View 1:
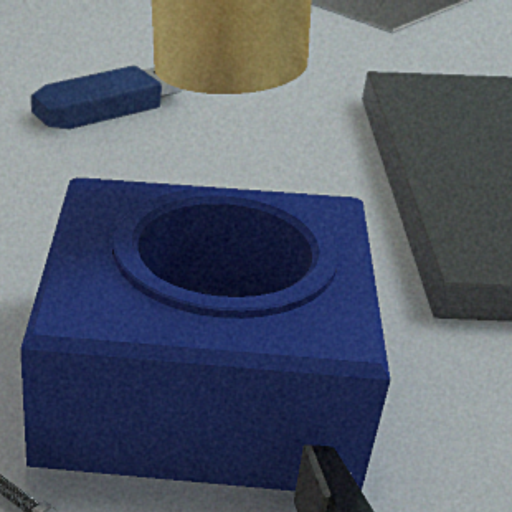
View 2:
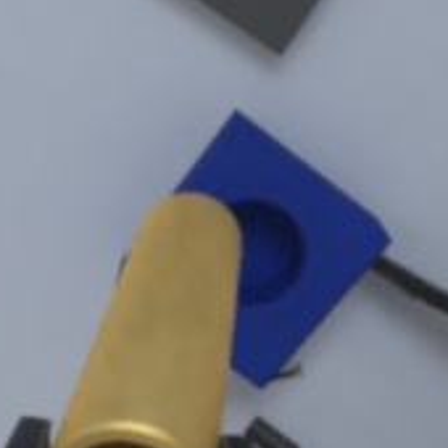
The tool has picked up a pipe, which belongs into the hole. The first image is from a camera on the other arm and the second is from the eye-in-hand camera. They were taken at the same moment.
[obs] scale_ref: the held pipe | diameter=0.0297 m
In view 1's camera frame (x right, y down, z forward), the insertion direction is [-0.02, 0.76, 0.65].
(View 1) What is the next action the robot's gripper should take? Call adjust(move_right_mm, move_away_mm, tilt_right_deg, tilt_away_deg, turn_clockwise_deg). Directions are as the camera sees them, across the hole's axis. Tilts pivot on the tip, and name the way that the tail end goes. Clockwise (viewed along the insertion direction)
adjust(2.5, -21.6, 5, -1, 0)
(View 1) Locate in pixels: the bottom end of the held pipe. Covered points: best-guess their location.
(230, 63)
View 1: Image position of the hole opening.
(225, 242)
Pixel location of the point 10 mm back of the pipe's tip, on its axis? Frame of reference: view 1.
(230, 11)
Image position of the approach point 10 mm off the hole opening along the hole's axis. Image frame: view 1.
(230, 197)
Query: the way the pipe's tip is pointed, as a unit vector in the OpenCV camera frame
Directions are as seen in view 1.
[0.07, 0.77, 0.63]
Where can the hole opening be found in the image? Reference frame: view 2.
(249, 256)
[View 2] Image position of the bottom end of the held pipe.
(189, 244)
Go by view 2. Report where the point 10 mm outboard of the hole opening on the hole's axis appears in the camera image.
(250, 265)
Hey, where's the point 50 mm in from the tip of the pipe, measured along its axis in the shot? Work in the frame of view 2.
(171, 313)
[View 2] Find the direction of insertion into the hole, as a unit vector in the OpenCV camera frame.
[0.06, -0.41, 0.91]
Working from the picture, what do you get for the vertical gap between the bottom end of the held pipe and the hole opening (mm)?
27.0 mm
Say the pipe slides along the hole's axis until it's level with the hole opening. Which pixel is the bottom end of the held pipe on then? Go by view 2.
(190, 220)
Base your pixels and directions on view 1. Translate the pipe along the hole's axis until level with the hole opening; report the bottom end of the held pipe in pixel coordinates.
(218, 187)
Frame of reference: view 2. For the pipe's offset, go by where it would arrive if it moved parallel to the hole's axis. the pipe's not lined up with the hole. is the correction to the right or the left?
to the right
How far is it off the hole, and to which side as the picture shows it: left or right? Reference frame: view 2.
17.6 mm to the left
